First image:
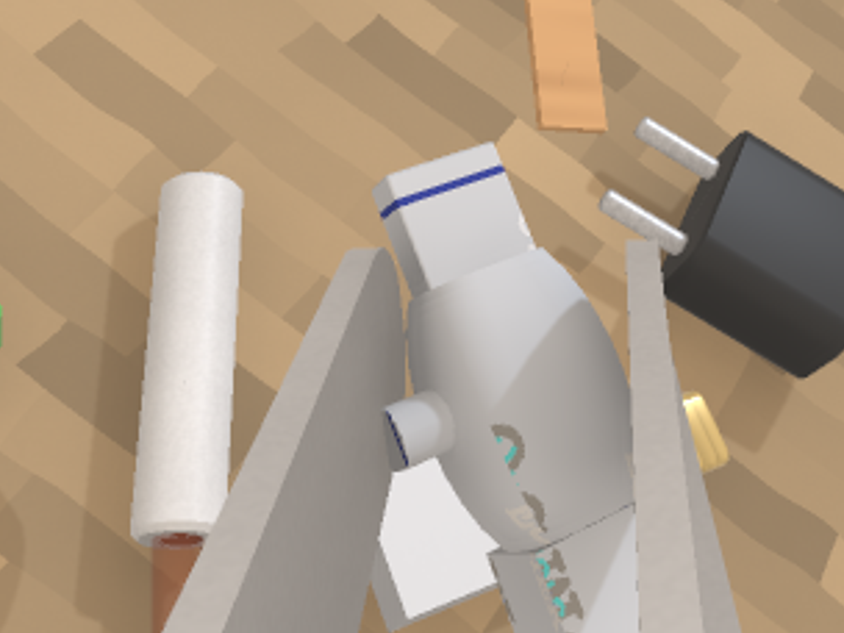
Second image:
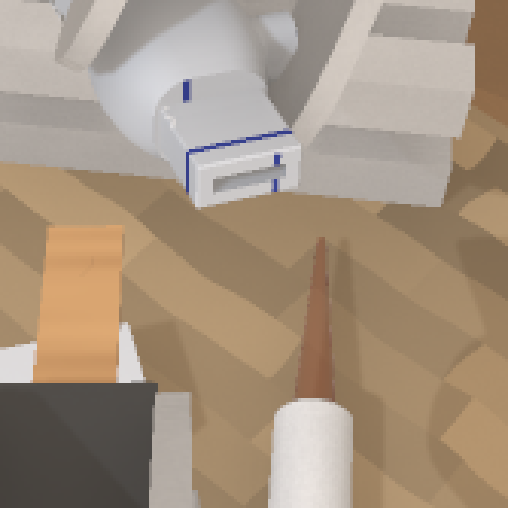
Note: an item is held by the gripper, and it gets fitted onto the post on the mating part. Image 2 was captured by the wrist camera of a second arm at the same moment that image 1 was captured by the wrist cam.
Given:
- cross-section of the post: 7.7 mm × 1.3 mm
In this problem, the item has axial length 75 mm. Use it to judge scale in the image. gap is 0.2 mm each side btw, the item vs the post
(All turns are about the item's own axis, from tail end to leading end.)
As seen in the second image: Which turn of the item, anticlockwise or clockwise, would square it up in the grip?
Clockwise
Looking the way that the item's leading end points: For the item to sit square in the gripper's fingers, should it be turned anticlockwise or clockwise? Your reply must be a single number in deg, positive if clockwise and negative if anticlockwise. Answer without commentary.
-29.4
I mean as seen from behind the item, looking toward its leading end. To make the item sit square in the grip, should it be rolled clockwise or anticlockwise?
Anticlockwise
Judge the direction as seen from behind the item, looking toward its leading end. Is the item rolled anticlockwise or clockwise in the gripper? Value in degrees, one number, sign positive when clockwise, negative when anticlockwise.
29.4
